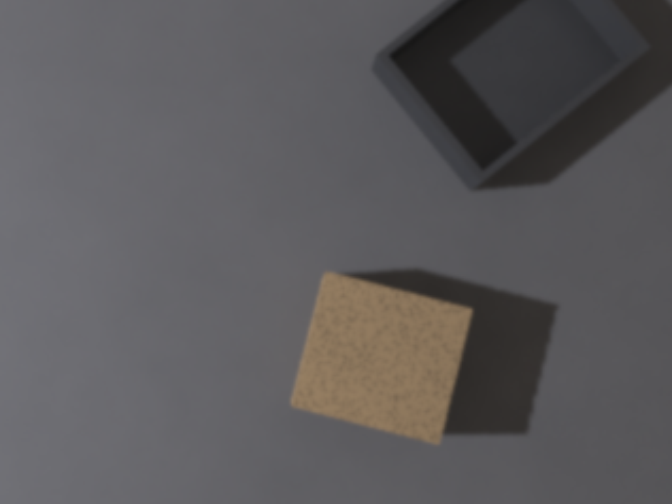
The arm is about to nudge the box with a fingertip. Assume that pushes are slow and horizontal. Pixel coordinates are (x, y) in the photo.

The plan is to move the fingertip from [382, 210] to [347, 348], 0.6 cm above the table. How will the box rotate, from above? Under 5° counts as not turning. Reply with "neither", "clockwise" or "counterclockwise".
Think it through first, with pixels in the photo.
In the photo, it goes mostly down.
The center of mass is at [378, 355].
The push's line passes left of the center of mass.
Pushing down, left of the center of mass, turns it counterclockwise.
Answer: counterclockwise
